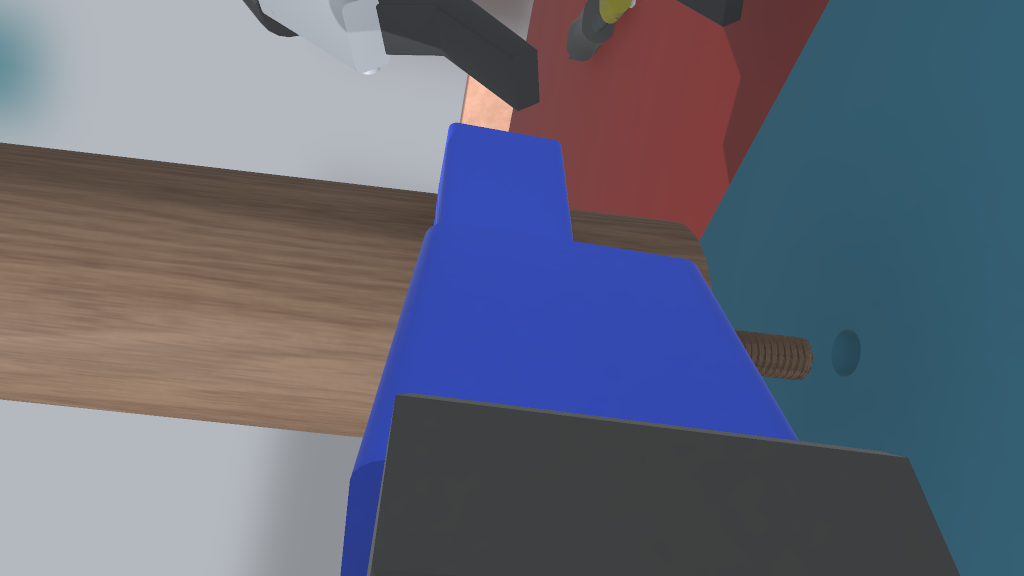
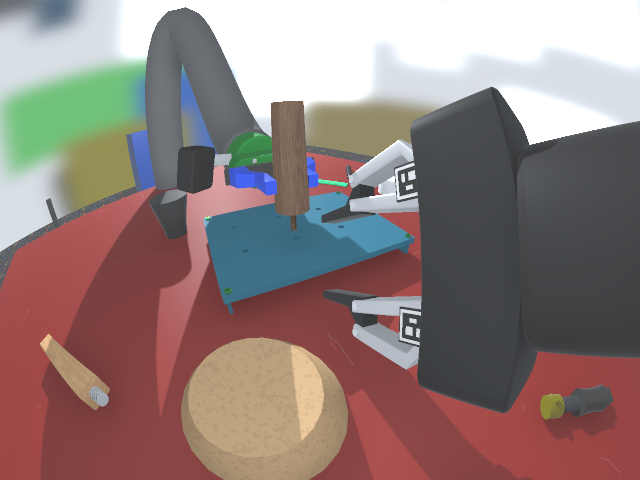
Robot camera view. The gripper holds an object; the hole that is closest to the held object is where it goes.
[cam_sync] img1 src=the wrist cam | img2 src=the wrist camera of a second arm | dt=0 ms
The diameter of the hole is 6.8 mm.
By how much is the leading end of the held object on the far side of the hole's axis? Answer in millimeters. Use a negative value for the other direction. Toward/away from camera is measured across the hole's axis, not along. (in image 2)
2.5

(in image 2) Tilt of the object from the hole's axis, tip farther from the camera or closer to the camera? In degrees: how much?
2° closer

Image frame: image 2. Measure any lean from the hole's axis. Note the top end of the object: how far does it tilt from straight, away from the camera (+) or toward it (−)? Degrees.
2°

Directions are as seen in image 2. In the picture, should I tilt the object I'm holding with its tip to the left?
Yes
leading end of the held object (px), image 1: x=800, y=359
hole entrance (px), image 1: x=845, y=352
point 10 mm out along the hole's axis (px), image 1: x=780, y=343
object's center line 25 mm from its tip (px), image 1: x=627, y=339
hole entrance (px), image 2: x=296, y=237
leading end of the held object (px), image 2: x=294, y=229
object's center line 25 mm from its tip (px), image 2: x=292, y=204
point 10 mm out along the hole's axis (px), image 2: x=296, y=228
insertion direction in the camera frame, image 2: [-0.02, 0.86, 0.51]
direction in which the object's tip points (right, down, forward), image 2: [0.02, 0.87, 0.49]
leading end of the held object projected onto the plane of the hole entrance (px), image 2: x=294, y=236
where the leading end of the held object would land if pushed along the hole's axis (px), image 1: x=855, y=366

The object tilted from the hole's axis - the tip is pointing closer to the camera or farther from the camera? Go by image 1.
farther

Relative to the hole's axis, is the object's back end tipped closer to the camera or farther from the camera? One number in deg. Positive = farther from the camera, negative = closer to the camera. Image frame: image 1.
-2
